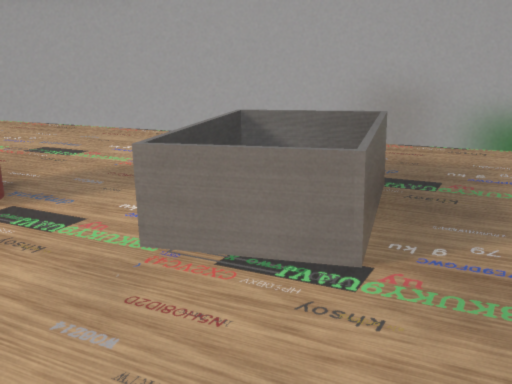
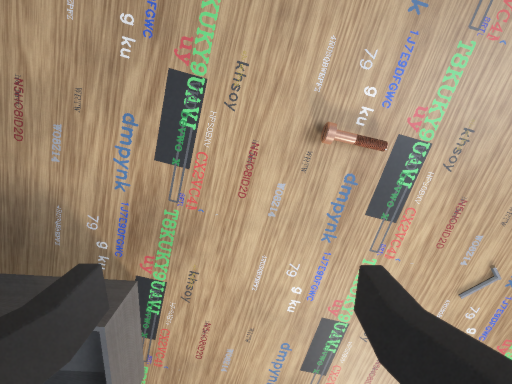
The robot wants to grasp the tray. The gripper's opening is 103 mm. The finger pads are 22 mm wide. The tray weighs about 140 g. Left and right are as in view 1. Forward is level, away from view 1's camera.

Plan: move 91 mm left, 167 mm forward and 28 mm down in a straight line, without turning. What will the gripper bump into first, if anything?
Nothing
